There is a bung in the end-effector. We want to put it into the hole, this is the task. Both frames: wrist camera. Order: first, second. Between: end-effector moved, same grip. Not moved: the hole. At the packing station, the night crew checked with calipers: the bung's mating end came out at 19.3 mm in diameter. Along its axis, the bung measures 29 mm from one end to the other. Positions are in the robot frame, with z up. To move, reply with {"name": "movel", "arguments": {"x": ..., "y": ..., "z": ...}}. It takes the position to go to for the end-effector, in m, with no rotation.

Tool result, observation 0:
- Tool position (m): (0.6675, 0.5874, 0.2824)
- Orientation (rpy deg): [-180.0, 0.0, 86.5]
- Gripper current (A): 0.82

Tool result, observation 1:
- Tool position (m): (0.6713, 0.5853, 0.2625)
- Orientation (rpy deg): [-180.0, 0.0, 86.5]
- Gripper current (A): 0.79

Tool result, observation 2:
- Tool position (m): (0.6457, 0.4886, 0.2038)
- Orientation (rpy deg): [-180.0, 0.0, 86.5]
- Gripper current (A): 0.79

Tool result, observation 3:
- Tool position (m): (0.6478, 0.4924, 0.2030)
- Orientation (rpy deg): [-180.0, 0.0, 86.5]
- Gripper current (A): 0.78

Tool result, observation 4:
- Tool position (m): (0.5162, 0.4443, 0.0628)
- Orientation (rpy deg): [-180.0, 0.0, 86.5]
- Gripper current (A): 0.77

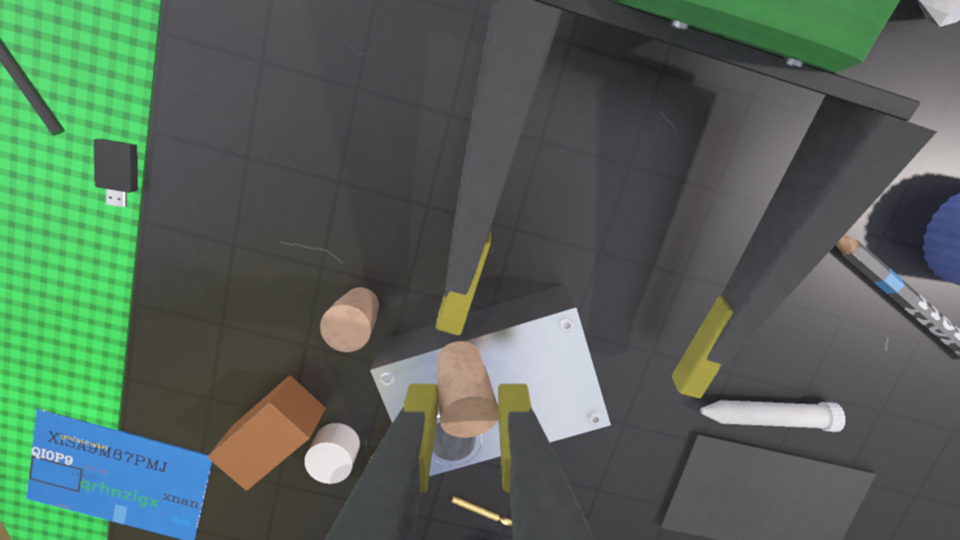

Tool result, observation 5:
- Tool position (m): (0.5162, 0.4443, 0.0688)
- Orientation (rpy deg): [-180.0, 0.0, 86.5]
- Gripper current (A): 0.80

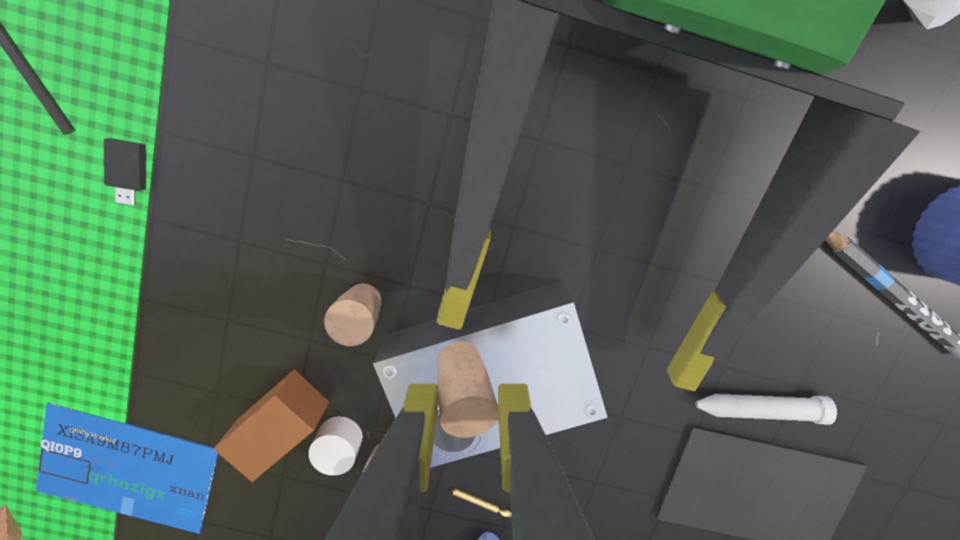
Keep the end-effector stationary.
{"name": "movel", "arguments": {"x": 0.5162, "y": 0.4443, "z": 0.0688}}

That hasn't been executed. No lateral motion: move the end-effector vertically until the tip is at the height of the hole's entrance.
{"name": "movel", "arguments": {"x": 0.5162, "y": 0.4443, "z": 0.0585}}

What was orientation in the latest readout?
[-180.0, 0.0, 86.5]
